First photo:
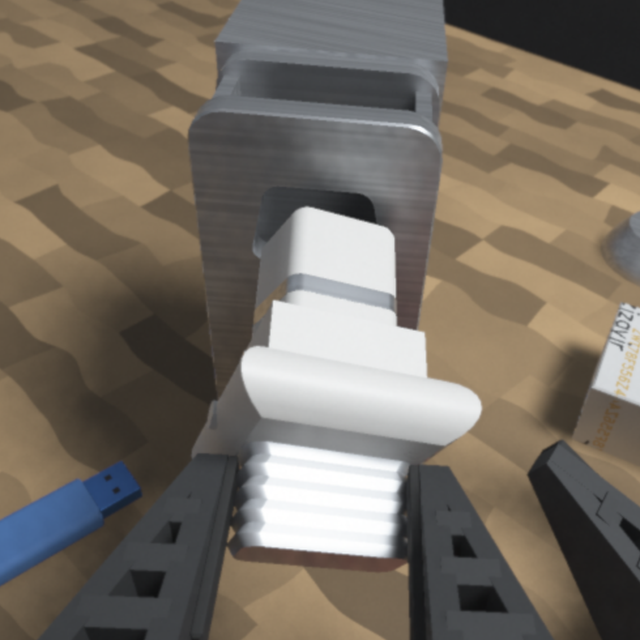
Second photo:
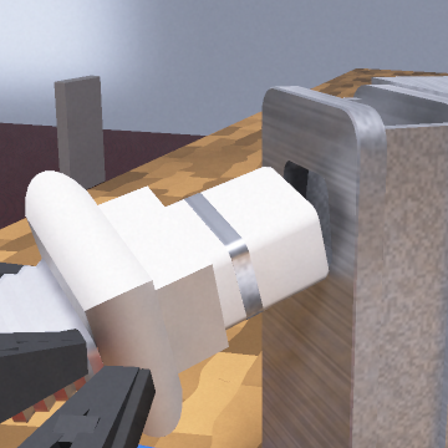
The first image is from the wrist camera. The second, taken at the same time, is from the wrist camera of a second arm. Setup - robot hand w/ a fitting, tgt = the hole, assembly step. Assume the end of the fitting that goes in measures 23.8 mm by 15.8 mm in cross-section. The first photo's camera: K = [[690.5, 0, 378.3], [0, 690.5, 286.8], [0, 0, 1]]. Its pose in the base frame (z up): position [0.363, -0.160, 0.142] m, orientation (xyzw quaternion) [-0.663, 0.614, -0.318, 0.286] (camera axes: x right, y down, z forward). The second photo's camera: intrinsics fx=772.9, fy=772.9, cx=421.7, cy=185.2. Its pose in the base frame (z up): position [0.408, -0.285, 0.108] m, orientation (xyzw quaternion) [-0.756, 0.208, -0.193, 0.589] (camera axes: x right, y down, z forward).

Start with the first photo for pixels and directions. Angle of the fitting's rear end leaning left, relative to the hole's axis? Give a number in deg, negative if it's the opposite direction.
-6
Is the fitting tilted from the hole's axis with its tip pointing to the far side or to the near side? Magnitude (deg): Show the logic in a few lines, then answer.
If it were straight, the fitting would be seen about 36° from end-on
It's seen about 52° from end-on
Its rear end leans 52 - 36 = 16° to the far side, so its tip points to the near side
Answer: Near side, 16°
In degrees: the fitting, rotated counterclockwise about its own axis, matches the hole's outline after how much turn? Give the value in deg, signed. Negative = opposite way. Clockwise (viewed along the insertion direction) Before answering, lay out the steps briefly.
Across its tip, its midline runs from (275, 226) to (388, 255)
Matched to the hole, that would run from (273, 239) to (393, 243)
So it's rolled about 19° clockwise
Answer: 19
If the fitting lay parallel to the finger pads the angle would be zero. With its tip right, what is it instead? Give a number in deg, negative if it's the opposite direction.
-2
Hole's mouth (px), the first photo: (317, 228)
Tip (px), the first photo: (333, 241)
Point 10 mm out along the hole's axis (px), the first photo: (311, 260)
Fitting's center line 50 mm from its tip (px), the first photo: (323, 515)
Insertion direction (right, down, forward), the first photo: [0.04, -0.63, 0.77]
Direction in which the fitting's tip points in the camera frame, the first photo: [-0.01, -0.83, 0.56]
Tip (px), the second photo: (294, 216)
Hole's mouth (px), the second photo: (304, 210)
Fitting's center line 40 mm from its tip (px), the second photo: (87, 311)
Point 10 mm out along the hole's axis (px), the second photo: (256, 215)
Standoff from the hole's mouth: 3.6 mm
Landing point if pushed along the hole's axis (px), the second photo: (311, 214)
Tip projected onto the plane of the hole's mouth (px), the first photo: (335, 230)
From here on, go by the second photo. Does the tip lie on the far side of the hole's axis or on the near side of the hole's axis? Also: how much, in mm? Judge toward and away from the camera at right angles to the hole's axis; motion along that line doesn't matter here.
Near side, 3.2 mm
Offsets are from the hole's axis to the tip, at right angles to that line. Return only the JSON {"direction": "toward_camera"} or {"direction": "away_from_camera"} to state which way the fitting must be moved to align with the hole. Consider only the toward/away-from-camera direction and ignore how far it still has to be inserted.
{"direction": "away_from_camera"}
